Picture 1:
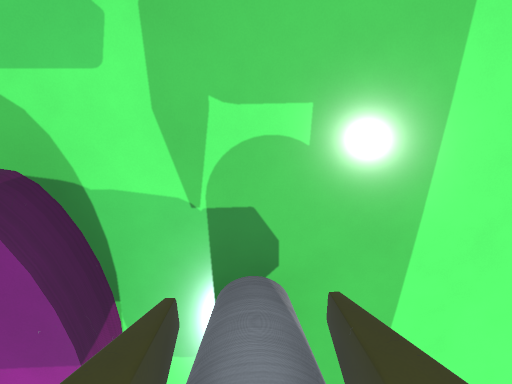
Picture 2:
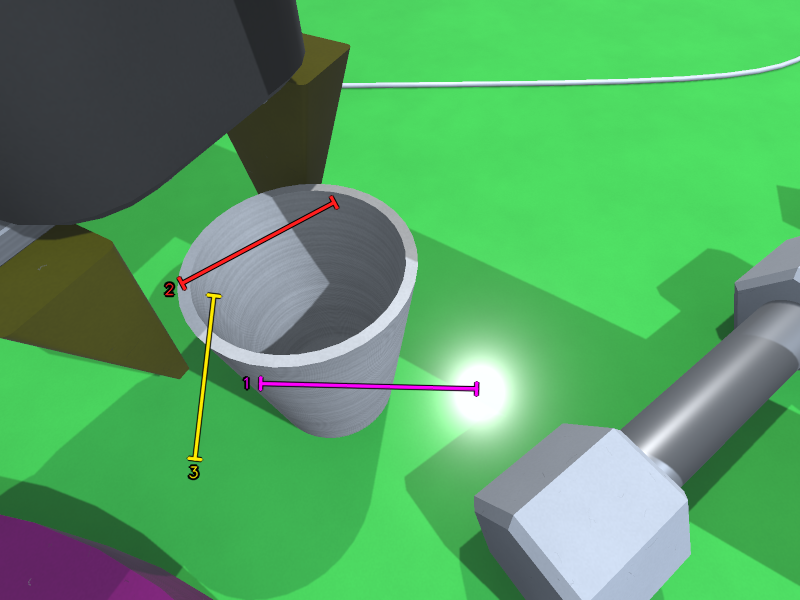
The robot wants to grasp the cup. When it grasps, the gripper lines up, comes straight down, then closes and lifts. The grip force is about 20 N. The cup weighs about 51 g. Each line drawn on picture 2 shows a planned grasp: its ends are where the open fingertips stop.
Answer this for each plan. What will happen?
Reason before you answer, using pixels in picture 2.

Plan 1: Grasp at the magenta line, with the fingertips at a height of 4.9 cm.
Open fingertips: [260, 383] and [476, 388]
Way in: a finger hits the cup at [211, 346].
Answer: A finger hits the cup on the way in.
